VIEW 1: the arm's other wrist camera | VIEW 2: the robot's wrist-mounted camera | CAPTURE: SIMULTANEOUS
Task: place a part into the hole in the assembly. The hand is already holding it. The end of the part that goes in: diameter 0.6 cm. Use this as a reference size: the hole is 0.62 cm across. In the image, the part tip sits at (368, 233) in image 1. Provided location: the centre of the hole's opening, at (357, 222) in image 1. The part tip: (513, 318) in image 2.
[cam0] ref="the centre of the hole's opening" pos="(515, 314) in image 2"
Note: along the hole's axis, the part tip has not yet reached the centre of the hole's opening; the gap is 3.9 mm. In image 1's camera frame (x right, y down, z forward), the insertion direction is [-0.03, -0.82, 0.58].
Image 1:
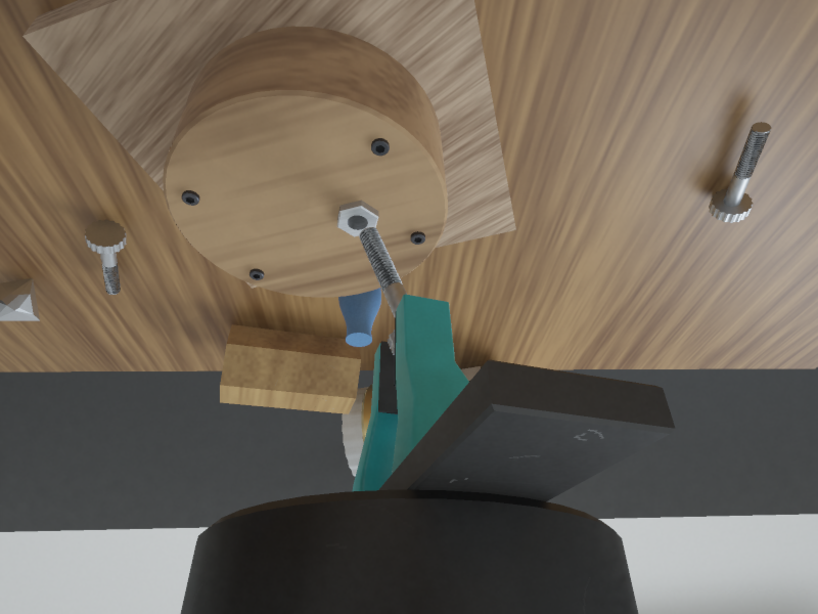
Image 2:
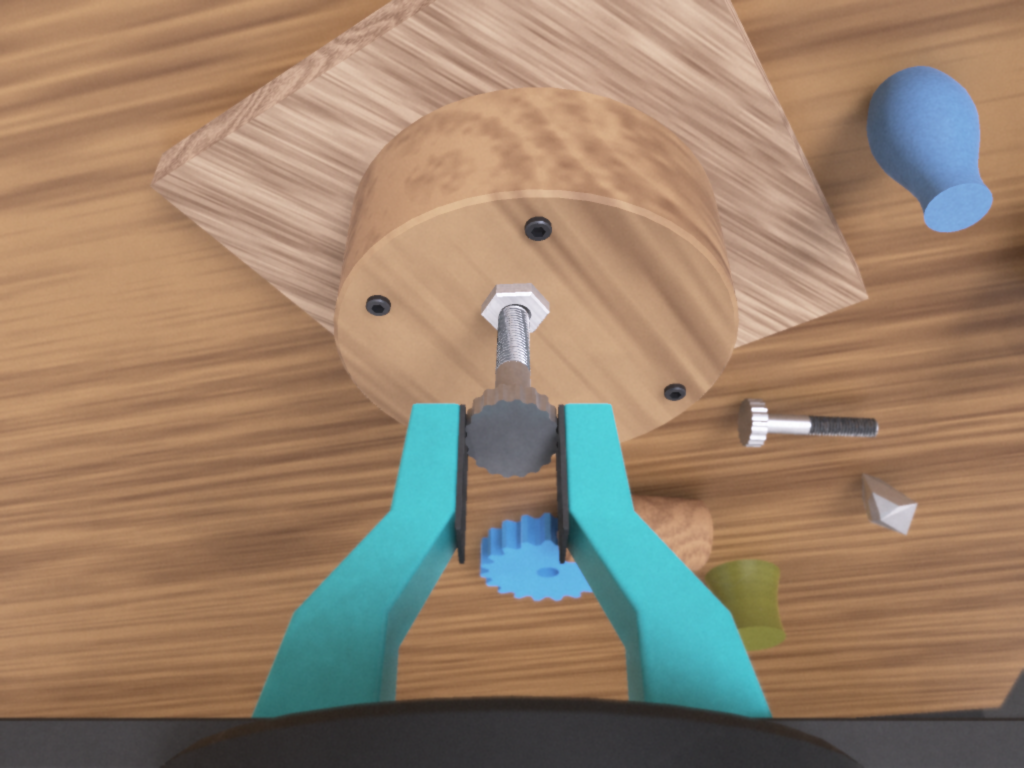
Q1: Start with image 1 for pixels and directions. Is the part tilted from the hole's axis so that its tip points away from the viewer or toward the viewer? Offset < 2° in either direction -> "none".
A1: Toward

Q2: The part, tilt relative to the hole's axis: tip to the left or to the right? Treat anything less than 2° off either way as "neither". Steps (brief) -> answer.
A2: Tip at (368, 233)
20 mm back along its center line: (392, 287)
If it were straight, that would be at (367, 287)
The difference has a component of 25.5 px to the right
At about 3.64 px/mm, that's 25.5 / 3.64 = 7.0 mm
Its back end leans asin(7.0 / 20) = 20° that way, so its tip points to the left
Answer: Left

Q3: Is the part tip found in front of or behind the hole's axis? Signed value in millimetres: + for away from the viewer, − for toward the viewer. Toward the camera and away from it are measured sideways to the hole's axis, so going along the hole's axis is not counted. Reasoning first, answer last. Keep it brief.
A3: Image 1: tip at (368, 233), hole at (357, 222)
Image 2: tip at (513, 318), hole at (515, 314)
Let g be the gap along the axis, d the offset away from image 1's camera, and s the offset to the right in image 1
s ≈ 3.2 mm
In image 1 it looks 2.9 mm out along the axis: 0.72 g + 0.7 d - 0.01 s = 2.9
In image 2 it looks -0.3 mm across the axis (right is positive): 0.98 d - 0.2 s = -0.3
Solving: g = 3.7 mm, d = 0.3 mm
Answer: +0.3
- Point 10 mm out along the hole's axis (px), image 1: (356, 248)
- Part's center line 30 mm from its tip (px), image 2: (512, 405)
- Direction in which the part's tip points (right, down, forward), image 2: [0.01, -0.52, 0.85]
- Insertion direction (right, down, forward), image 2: [0.00, -0.79, 0.61]
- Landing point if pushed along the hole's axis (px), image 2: (513, 303)
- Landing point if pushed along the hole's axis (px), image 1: (368, 223)
